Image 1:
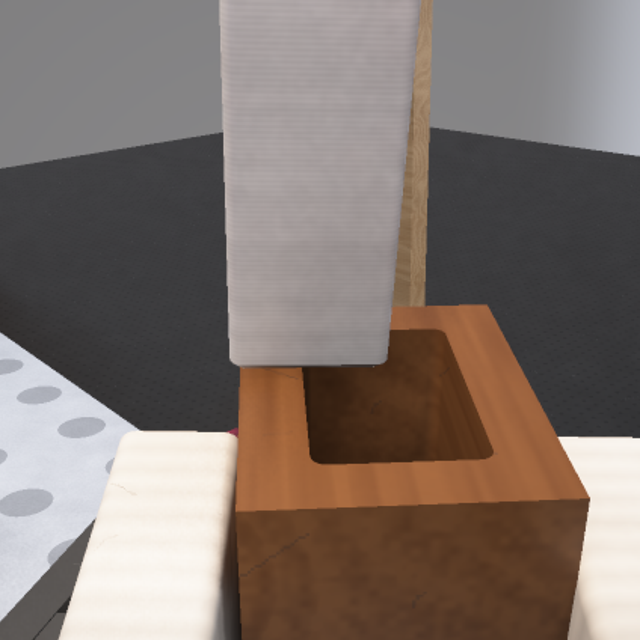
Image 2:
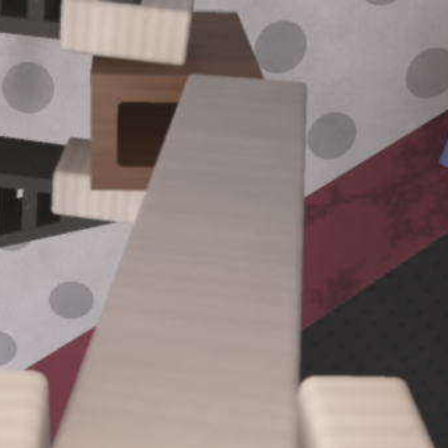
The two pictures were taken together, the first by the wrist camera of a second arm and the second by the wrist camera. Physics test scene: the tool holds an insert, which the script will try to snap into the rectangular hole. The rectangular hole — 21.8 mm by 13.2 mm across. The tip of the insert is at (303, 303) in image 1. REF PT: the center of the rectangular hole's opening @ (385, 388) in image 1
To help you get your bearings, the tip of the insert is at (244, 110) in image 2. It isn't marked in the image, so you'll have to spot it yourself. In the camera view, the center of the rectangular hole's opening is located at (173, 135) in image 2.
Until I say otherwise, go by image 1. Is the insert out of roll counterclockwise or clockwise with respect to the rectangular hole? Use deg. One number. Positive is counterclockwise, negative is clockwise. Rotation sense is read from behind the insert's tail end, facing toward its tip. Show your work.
Across its tip, its midline runs from (244, 303) to (362, 303)
Matched to the rectangular hole, that would run from (244, 303) to (362, 303)
So it's rolled about 0°
Final answer: 0

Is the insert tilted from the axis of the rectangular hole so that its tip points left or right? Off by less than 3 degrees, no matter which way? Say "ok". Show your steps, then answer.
Tip at (303, 303)
20 mm back along its center line: (309, 90)
If it were straight, that would be at (301, 78)
The difference has a component of 9.6 px right
At about 12.53 px/mm, that's 9.6 / 12.53 = 0.8 mm
Its tail end leans asin(0.8 / 20) = 2° that way, so its tip points left
Final answer: ok

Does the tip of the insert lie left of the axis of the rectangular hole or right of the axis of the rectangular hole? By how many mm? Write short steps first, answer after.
Tip at (303, 303), rectangular hole at (385, 388)
Gap along the axis ≈ 2.0 mm
Pushed straight in, it lands at (303, 323)
Its miss has a component of 82.5 px left
Scale that way ≈ 11.62 px/mm
Offset = 82.5 / 11.62 = 7.1 mm
Final answer: 7.1 mm left

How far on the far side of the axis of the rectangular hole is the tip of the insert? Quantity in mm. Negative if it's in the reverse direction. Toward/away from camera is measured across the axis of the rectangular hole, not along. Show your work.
Image 1: tip at (303, 303), rectangular hole at (385, 388)
Image 2: tip at (244, 110), rectangular hole at (173, 135)
Let g be the gap along the axis, d the offset away from image 1's camera, and s the offset to the right in image 1
s ≈ -7.1 mm
In image 1 it looks 7.4 mm out along the axis: 0.88 g + 0.48 d + 0.03 s = 7.4
In image 2 it looks 13.6 mm across the axis (right is positive): 0.97 d - 0.24 s = 13.6
Solving: g = 2.0 mm, d = 12.3 mm
Final answer: 12.3

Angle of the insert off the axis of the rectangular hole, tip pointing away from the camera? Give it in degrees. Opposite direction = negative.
10

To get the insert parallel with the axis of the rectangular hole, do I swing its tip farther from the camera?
No
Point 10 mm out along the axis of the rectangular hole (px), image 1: (389, 272)
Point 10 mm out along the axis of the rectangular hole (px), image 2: (175, 156)
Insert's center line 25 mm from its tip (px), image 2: (233, 166)
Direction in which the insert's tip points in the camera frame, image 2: [0.20, -0.56, 0.80]
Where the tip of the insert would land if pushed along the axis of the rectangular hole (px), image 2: (243, 106)
